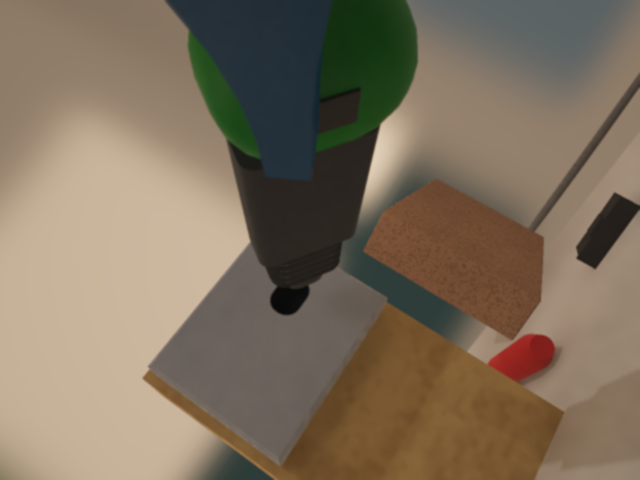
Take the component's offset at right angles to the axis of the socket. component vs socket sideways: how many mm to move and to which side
3.1 mm, left
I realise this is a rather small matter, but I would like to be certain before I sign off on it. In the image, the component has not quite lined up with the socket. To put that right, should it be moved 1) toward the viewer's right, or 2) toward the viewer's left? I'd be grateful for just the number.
2
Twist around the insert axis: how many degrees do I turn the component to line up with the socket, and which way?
33°, counterclockwise
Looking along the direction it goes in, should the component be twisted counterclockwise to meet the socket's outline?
Yes.
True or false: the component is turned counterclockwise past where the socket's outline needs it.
False
